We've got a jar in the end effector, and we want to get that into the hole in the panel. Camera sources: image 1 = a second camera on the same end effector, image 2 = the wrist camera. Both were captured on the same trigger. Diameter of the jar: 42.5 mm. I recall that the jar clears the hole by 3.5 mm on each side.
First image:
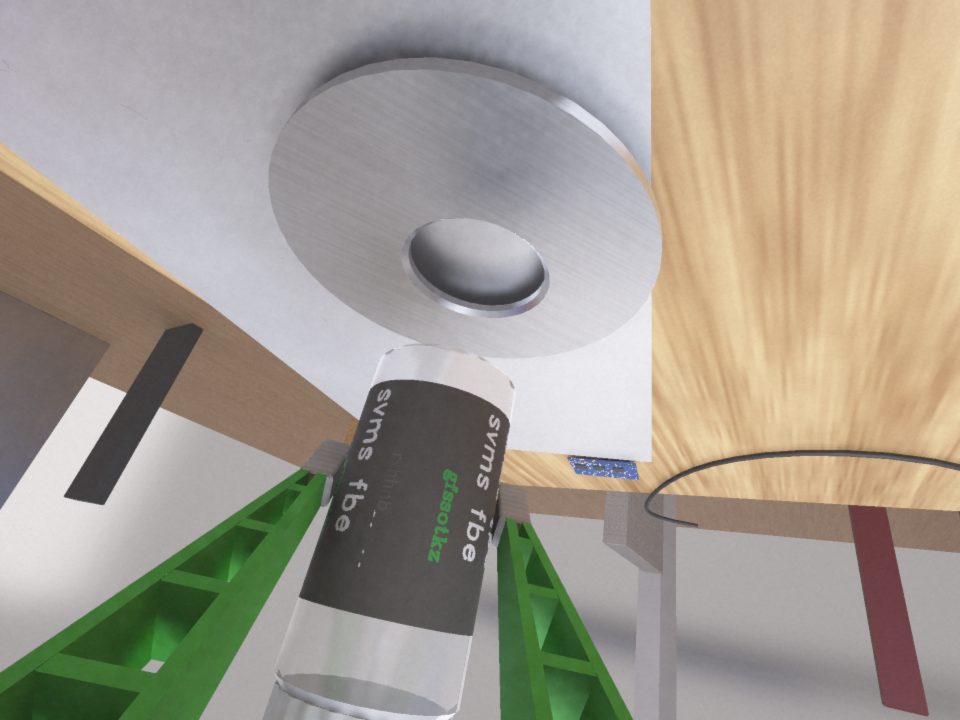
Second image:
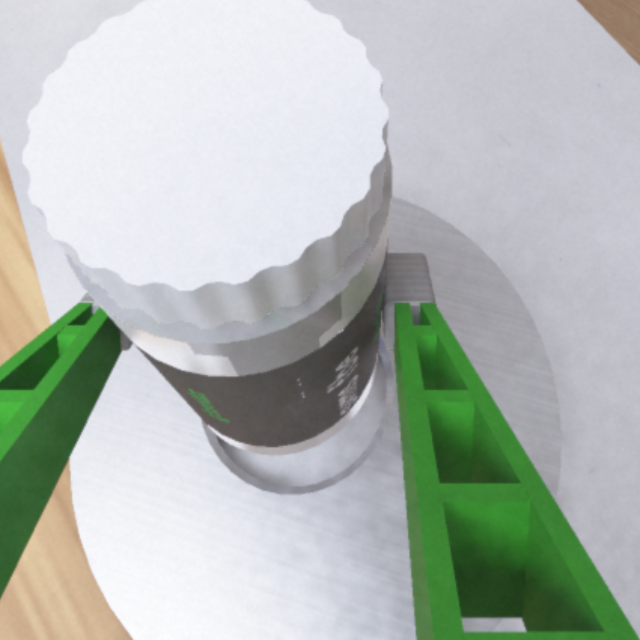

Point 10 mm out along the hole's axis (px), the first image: [468, 297]
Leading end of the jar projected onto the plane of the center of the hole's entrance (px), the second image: [295, 394]
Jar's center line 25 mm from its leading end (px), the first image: [428, 454]
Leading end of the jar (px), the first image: [448, 376]
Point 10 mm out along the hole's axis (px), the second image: [294, 374]
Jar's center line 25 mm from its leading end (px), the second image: [270, 314]

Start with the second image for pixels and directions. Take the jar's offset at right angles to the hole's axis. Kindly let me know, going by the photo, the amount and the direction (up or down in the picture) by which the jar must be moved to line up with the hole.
Up, 2.9 mm

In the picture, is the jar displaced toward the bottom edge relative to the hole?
Yes
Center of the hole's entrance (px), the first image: [474, 274]

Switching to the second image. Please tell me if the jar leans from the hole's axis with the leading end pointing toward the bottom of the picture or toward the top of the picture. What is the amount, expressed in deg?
0.0°

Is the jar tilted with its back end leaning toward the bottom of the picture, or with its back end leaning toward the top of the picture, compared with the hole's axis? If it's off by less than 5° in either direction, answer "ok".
ok
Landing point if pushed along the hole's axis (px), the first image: [476, 269]
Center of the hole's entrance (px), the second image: [296, 383]
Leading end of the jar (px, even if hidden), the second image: [282, 350]

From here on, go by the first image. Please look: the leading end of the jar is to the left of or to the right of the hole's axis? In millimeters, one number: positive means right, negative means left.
0.1

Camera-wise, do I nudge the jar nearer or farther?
farther

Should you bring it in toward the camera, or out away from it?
Out away from it
